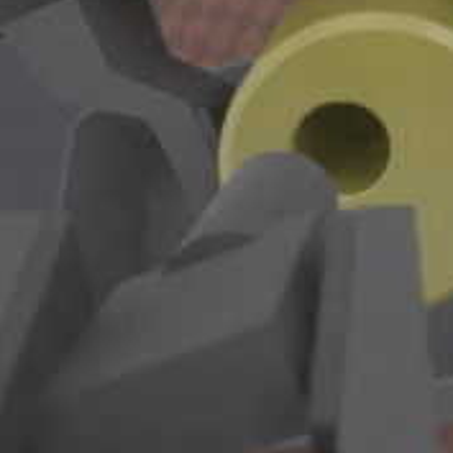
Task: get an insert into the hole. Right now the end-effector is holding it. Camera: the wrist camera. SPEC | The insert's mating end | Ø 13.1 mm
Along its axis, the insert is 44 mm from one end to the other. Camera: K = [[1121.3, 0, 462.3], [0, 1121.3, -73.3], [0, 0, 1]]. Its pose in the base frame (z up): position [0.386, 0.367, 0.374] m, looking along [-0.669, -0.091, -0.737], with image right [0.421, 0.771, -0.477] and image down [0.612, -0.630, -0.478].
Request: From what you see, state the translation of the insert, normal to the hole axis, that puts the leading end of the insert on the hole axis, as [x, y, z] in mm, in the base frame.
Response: [3.7, 0.2, -4.3]
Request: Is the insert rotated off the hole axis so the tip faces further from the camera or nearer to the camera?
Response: Further
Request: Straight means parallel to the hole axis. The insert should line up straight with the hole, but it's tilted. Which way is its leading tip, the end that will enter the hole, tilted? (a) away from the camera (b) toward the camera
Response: a
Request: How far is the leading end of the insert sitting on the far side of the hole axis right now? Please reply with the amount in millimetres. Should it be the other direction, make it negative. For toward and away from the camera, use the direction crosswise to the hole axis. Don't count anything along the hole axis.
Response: -3
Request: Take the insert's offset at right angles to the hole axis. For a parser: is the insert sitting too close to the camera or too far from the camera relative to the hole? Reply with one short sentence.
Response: It is too close to the camera.
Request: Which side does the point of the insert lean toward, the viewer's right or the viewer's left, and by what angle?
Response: The viewer's right, 3°
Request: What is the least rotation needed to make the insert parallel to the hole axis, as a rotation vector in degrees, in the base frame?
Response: [0, 3, 0]
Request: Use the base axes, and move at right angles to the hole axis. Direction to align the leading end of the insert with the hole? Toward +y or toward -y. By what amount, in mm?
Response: 0 mm
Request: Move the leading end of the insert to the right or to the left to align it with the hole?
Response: Right
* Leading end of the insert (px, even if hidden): [281, 205]
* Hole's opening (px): [341, 150]
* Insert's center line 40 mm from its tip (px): [180, 395]
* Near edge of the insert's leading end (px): [298, 154]
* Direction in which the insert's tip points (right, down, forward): [0.03, -0.11, 0.99]
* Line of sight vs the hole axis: 21°
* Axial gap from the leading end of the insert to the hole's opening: 29 mm
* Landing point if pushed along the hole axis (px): [313, 121]
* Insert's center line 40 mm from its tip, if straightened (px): [203, 417]
